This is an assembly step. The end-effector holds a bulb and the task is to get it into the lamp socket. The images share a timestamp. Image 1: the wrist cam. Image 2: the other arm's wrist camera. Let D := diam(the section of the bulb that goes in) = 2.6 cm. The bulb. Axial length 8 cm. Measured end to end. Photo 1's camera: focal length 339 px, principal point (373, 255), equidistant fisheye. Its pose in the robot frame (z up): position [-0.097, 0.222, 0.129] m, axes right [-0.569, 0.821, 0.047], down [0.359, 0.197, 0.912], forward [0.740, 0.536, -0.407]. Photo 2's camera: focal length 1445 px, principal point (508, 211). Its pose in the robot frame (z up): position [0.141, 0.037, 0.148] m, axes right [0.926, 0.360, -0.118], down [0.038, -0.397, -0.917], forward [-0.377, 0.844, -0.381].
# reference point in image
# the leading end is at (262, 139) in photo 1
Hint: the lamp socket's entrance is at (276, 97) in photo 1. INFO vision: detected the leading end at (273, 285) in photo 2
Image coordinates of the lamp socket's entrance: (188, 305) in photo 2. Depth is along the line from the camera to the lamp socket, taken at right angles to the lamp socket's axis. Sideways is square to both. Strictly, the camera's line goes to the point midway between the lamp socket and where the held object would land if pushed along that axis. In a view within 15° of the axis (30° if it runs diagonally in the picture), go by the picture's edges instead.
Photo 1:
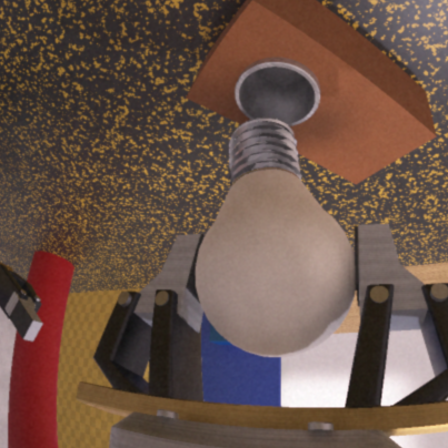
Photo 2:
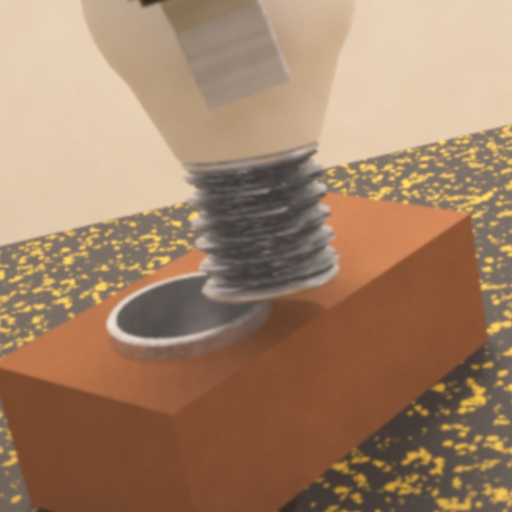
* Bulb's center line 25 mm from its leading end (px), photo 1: (266, 191)
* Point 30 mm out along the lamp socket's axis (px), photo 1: (263, 161)
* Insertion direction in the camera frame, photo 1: [-0.05, -0.91, 0.41]
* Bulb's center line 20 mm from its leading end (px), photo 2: (254, 180)
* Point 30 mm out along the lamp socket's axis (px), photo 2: (154, 158)
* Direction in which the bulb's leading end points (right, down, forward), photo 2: [0.14, 0.97, 0.20]
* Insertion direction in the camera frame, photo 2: [0.12, 0.92, 0.38]
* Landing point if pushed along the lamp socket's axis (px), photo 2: (277, 306)
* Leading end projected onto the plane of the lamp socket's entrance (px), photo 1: (264, 132)
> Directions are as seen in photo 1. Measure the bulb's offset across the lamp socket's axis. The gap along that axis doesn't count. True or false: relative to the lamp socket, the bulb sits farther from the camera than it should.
True
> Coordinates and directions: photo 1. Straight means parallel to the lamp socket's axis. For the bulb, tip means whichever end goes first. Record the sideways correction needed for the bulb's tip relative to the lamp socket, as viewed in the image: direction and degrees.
Right, 10.7°
